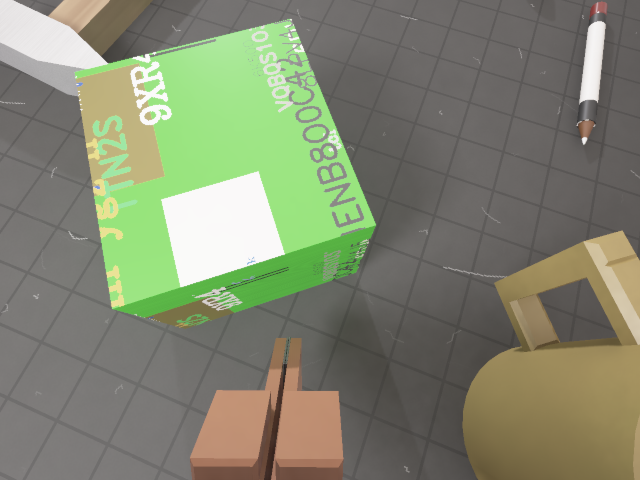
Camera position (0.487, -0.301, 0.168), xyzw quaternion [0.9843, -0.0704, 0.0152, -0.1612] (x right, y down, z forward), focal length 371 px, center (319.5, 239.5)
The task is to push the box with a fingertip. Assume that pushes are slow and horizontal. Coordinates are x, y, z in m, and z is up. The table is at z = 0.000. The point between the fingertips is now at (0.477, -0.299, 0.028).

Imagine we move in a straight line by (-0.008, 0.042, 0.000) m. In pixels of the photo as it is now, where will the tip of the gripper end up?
(257, 255)

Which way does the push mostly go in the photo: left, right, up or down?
up

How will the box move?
It slides along with almost no turn.

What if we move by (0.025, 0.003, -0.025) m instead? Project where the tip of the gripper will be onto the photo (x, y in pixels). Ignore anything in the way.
(351, 347)
